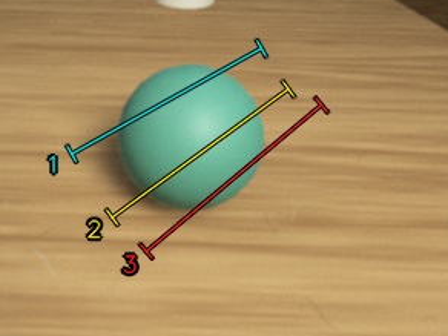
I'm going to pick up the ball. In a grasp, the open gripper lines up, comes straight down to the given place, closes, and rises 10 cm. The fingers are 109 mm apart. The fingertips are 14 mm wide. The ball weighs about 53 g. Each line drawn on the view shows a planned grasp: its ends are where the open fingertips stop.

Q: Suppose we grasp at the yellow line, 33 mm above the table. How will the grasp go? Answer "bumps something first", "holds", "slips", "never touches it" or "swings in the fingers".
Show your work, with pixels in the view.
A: Open fingertips: [112, 217] and [288, 89]
Way in: clear.
The fingers overlap it by 21 mm from their tips.
Width at the pads: 51 mm
Once gripped, the pads press on it about 20° from head-on.
Weight: about 53 g
Center of mass: [189, 136], 13 mm horizontally from the middle of where it's gripped
The pads can hold that.
Answer: holds
